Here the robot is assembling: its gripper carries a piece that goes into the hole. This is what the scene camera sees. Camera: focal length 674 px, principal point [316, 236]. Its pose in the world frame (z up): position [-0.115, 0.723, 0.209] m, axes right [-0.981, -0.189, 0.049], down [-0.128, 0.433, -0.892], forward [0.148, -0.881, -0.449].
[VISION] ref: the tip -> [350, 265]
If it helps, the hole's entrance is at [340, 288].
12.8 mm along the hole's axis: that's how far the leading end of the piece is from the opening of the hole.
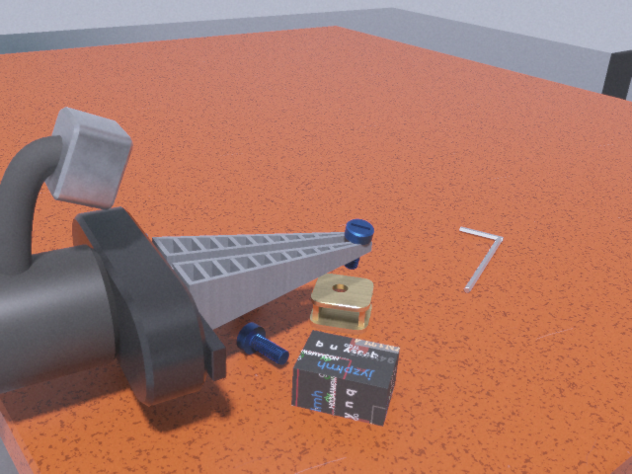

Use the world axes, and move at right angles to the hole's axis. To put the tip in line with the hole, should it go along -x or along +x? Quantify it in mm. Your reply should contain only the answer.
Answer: +x, 4.3 mm

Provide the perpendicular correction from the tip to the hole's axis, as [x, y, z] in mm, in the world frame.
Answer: [4.3, 4.3, 0.0]

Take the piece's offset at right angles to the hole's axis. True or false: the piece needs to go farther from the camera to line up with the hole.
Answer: False

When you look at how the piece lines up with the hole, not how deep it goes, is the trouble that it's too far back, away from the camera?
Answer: Yes

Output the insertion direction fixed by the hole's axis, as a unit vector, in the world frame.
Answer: [0.00, 0.00, -1.00]

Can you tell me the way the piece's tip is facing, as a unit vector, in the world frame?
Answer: [0.15, -0.16, -0.98]

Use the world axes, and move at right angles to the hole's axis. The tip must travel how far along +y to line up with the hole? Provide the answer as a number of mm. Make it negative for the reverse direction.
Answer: 4.3

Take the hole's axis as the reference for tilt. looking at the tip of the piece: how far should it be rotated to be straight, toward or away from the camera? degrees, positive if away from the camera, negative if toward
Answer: -10.1°

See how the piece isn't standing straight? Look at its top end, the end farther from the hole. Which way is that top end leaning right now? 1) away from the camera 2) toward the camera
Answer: 2

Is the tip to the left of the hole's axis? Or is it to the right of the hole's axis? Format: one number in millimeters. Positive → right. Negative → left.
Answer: 4.8

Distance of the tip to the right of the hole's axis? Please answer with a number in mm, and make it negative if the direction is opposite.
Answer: 4.8

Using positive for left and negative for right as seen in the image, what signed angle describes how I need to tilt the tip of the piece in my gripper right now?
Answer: -7.6°
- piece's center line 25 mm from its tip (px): [359, 229]
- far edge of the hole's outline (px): [340, 284]
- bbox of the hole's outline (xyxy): [332, 284, 348, 292]
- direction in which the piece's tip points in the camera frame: [-0.17, 0.78, 0.60]
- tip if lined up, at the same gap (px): [341, 268]
